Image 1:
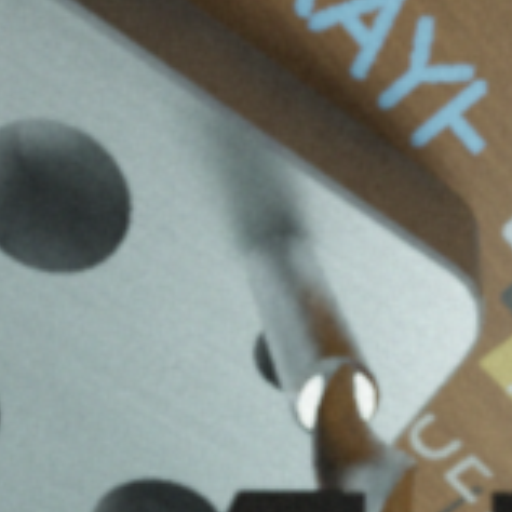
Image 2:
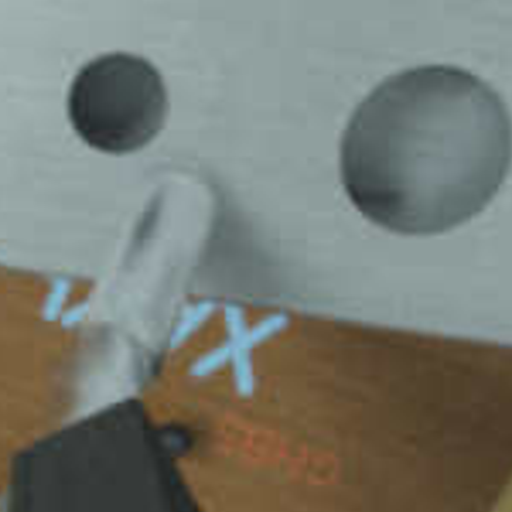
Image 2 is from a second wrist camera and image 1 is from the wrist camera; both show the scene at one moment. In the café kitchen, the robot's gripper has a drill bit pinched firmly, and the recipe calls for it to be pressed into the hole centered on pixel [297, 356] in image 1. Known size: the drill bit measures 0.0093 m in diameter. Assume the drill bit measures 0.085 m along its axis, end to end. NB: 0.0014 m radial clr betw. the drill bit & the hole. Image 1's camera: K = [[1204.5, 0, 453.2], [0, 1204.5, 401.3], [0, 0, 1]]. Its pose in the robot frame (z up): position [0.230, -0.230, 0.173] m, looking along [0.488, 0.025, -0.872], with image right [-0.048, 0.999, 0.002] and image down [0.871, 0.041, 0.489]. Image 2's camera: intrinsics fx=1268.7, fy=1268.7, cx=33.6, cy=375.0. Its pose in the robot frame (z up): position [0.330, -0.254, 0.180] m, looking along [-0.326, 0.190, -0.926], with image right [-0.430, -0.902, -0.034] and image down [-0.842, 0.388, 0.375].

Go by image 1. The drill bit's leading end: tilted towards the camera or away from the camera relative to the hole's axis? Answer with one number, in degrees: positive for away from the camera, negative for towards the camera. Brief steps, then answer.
Leading end at (281, 266)
50 mm back along its center line: (360, 462)
If it were straight, that would be at (213, 482)
The difference has a component of 45.9 px towards the camera
At about 9.23 px/mm, that's 45.9 / 9.23 = 5.0 mm
Its rear end leans asin(5.0 / 50) = 6° that way, so its leading end points away from the camera
So: 6
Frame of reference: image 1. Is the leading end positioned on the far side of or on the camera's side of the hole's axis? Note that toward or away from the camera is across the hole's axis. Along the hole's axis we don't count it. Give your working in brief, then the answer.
Leading end at (281, 266), hole at (297, 356)
Gap along the axis ≈ 2.2 mm
Pushed straight in, it lands at (283, 259)
Its miss has a component of 88.6 px towards the camera
Scale that way ≈ 6.87 px/mm
Offset = 88.6 / 6.87 = 12.9 mm
So: Camera's side
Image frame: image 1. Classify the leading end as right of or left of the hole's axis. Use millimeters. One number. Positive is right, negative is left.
-5.1
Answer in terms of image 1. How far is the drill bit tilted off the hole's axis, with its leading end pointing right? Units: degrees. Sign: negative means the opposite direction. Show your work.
Leading end at (281, 266)
50 mm back along its center line: (360, 462)
If it were straight, that would be at (213, 482)
The difference has a component of 136.7 px right
At about 11.07 px/mm, that's 136.7 / 11.07 = 12.3 mm
Its rear end leans asin(12.3 / 50) = 14° that way, so its leading end points left
So: -14
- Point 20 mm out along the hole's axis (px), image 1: (279, 432)
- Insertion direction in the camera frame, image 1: [0.00, -0.49, 0.87]
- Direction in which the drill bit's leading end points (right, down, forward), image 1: [-0.27, -0.45, 0.85]
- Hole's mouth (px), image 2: (118, 103)
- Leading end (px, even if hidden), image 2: (178, 206)
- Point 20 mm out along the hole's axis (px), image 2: (123, 138)
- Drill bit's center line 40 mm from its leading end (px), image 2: (108, 370)
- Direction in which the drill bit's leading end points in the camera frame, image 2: [0.26, -0.49, 0.83]
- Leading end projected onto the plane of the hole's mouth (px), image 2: (177, 202)
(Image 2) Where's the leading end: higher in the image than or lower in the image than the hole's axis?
Lower
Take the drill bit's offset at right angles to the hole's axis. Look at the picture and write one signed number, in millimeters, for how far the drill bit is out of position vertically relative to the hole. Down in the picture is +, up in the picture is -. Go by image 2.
+11.7 mm
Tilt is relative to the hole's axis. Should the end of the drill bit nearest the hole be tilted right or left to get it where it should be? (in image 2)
left
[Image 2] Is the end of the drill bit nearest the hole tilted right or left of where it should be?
right
